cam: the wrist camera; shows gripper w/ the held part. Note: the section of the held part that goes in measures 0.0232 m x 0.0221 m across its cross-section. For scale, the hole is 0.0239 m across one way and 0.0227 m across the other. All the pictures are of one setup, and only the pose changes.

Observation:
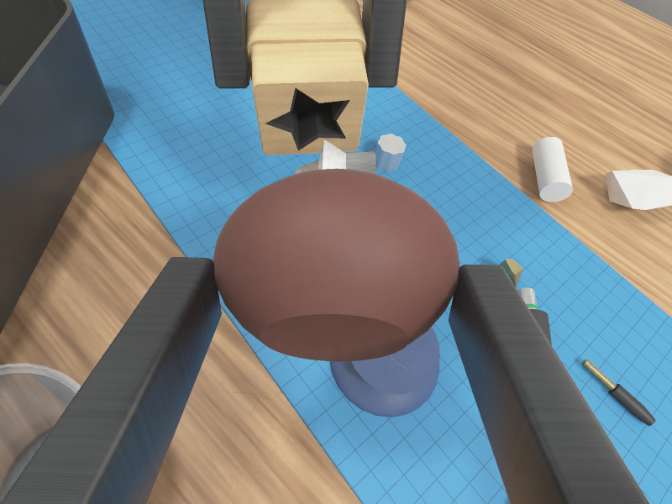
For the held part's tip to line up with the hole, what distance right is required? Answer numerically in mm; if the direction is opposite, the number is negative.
-6.6

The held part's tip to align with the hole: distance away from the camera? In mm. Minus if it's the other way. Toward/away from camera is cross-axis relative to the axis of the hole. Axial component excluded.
3.1

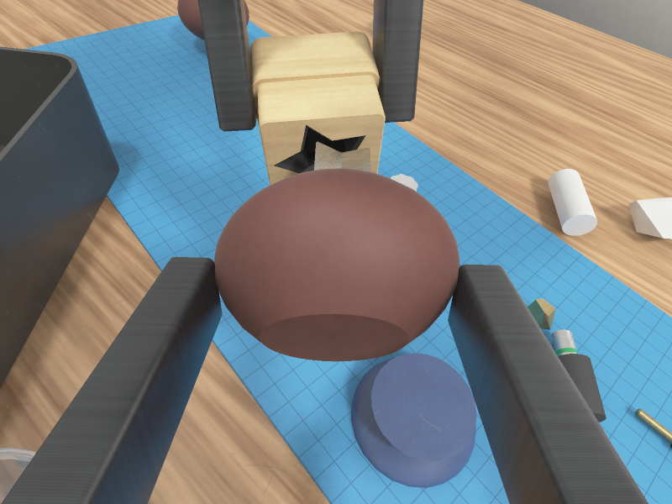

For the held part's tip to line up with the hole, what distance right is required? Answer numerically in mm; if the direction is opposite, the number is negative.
-3.7

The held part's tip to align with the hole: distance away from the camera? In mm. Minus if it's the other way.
-0.5

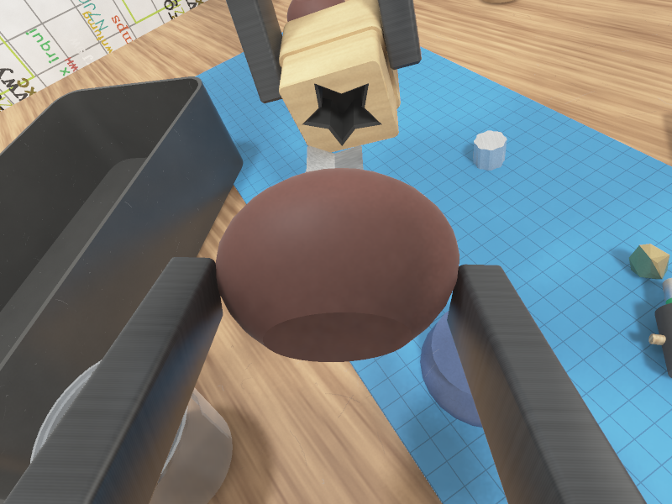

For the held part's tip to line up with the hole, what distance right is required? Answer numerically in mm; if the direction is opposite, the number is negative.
1.7

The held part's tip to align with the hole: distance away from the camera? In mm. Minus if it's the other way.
4.9

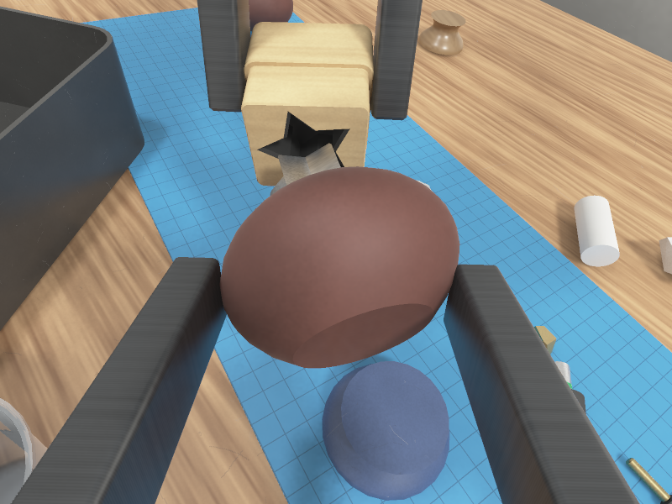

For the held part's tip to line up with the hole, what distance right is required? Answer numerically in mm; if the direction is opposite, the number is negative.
-0.4

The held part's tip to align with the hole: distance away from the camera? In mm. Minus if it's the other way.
-2.8

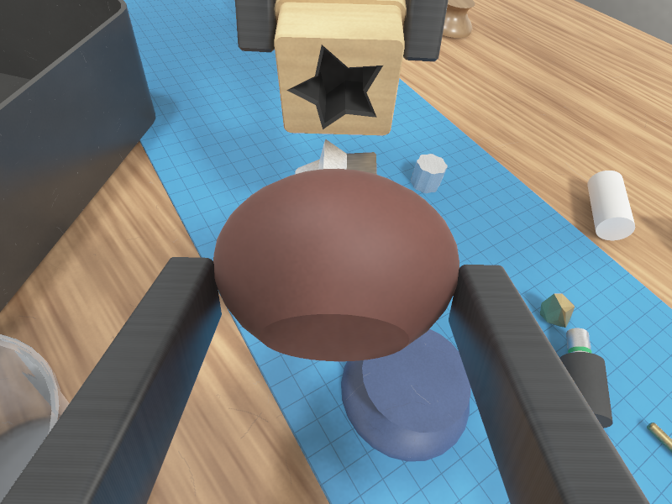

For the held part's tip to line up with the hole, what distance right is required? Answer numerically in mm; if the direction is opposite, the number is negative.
-0.8

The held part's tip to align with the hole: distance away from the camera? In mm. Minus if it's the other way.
-12.7

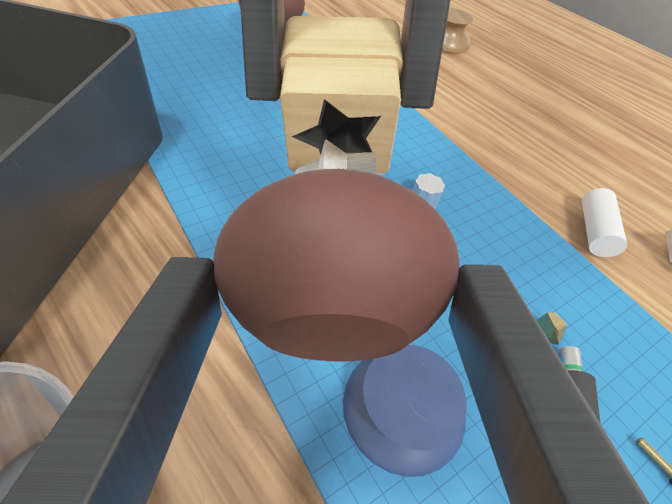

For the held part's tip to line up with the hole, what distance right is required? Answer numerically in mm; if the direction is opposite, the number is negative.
0.0

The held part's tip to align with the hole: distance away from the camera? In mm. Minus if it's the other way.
0.0
